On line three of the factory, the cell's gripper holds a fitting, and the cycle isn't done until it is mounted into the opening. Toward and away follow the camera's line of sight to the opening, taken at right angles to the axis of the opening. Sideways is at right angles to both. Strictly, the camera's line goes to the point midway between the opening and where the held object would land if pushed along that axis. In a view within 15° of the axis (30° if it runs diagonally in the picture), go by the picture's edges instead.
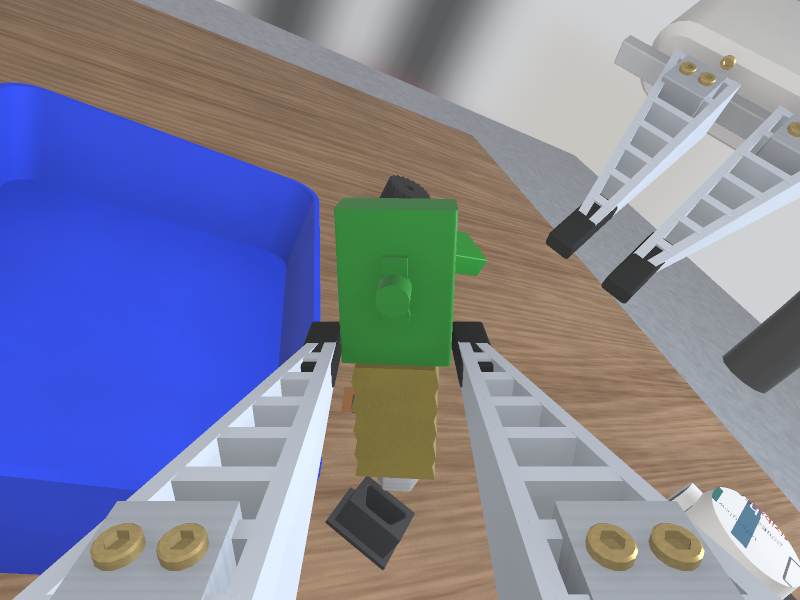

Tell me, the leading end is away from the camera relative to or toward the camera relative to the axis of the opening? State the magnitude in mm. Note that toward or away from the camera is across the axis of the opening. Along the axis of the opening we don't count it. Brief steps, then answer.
Leading end at [397, 484], opening at [383, 506]
Gap along the axis ≈ 5.4 mm
Pushed straight in, it lands at [390, 492]
Its miss has a component of 15.3 px away from the camera
Scale that way ≈ 2.42 px/mm
Offset = 15.3 / 2.42 = 6.3 mm
Answer: away, 6.3 mm

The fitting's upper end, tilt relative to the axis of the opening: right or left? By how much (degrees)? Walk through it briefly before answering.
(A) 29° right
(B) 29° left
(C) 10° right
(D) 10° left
Leading end at [397, 484]
50 mm back along its center line: [397, 353]
If it were straight, that would be at [474, 392]
The difference has a component of 84.7 px left
At about 3.49 px/mm, that's 84.7 / 3.49 = 24.3 mm
Its upper end leans asin(24.3 / 50) = 29° that way, so its leading end points right
Answer: B

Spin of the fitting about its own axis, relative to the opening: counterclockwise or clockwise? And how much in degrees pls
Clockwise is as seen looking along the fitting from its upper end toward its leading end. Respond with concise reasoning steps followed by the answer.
Across its leading end, its midline runs from [377, 483] to [417, 485]
Matched to the opening, that would run from [379, 478] to [416, 490]
So it's rolled about 20° counterclockwise
Answer: counterclockwise, 20°
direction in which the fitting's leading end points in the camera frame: [0.00, 0.92, 0.40]
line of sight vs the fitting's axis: 47°
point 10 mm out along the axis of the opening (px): [396, 491]
